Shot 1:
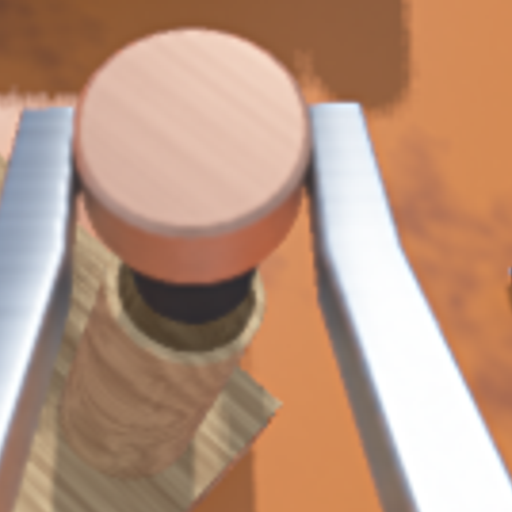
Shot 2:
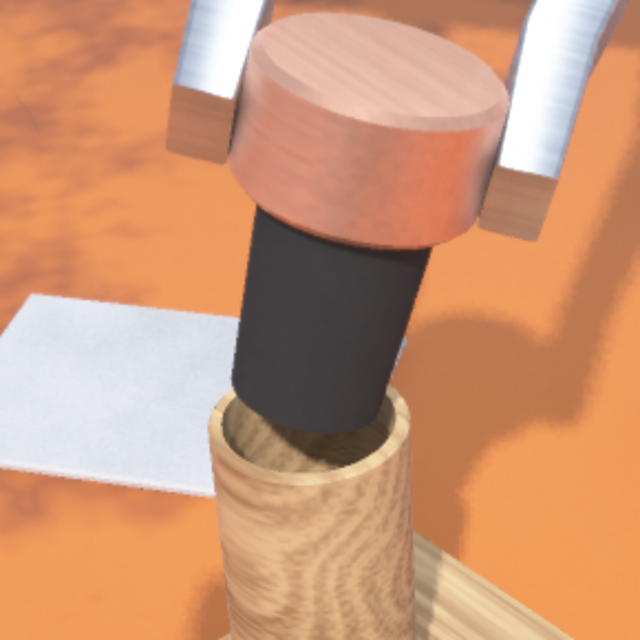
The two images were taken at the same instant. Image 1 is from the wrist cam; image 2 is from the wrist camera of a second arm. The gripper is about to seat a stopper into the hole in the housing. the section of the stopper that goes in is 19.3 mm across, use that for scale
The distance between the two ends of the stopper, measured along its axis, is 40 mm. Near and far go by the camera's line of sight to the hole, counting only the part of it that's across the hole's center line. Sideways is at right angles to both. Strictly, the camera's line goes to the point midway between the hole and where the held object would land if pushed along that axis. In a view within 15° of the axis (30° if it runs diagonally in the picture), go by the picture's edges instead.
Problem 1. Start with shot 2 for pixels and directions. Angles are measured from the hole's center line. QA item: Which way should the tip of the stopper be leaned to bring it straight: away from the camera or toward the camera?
The tip should be leaned 3.8° away from the camera.

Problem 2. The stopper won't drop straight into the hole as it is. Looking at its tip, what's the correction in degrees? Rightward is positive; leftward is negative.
+14.9°

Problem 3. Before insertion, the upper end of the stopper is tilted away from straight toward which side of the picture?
Right

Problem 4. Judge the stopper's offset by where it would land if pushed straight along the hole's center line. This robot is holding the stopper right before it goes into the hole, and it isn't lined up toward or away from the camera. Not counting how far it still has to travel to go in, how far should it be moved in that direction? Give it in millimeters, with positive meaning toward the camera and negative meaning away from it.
-0.9 mm

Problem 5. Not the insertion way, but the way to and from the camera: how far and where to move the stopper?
0.9 mm farther from the camera

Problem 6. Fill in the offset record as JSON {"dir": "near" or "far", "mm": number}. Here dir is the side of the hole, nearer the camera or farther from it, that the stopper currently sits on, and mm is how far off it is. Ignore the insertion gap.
{"dir": "near", "mm": 0.9}
